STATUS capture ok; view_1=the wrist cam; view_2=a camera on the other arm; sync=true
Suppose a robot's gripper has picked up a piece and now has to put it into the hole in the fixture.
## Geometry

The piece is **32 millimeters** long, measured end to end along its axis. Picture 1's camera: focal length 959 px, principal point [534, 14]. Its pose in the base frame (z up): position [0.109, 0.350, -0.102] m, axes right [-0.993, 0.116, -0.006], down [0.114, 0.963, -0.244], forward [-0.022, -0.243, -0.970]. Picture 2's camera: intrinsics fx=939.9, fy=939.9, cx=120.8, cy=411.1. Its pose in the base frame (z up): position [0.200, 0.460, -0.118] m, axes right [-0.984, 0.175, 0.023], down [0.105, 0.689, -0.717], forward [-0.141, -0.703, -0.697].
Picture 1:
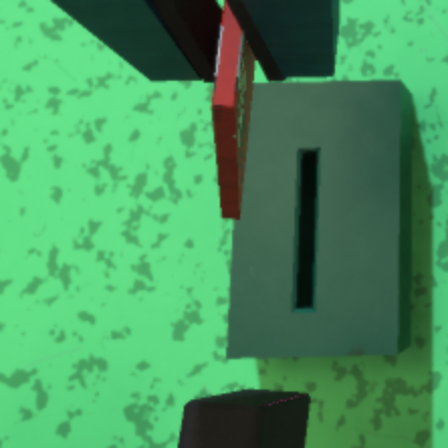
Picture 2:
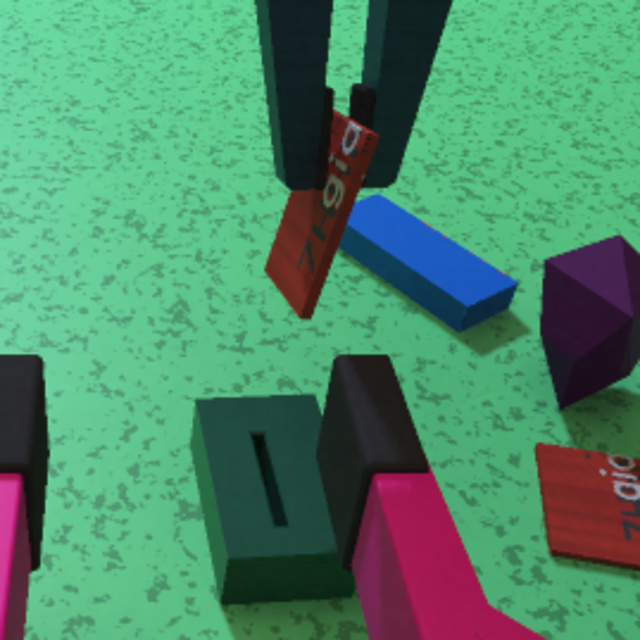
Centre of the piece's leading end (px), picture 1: [240, 126]
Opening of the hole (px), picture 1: [306, 228]
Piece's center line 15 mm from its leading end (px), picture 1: [238, 72]
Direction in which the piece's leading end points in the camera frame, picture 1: [-0.24, 0.50, 0.83]
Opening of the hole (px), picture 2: [269, 477]
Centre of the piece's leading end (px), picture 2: [285, 294]
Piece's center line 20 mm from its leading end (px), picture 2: [323, 188]
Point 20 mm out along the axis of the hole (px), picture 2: [284, 405]
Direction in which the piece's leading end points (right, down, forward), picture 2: [-0.25, 0.87, 0.43]
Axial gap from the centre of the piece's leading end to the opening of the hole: 37.0 mm
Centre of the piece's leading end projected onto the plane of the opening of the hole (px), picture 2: [260, 436]
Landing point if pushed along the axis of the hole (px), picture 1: [309, 156]
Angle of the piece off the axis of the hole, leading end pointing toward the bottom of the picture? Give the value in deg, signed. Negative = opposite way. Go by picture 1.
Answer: 16
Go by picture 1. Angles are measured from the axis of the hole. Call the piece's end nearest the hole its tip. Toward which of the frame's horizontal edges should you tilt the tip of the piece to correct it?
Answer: Toward the top edge
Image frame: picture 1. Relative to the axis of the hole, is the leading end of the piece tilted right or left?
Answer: Left
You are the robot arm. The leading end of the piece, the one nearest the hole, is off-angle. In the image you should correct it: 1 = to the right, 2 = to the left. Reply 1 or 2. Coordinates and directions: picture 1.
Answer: 1
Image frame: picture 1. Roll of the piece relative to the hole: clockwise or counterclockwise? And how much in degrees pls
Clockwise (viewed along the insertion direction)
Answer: 0°
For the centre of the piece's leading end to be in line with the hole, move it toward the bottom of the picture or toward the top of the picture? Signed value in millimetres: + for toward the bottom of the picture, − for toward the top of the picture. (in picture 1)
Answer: 11.5
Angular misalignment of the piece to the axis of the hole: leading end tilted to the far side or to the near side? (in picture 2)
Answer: Near side
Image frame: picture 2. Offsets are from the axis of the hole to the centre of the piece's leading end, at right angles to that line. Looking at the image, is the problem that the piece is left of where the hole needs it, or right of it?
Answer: It's left of it.
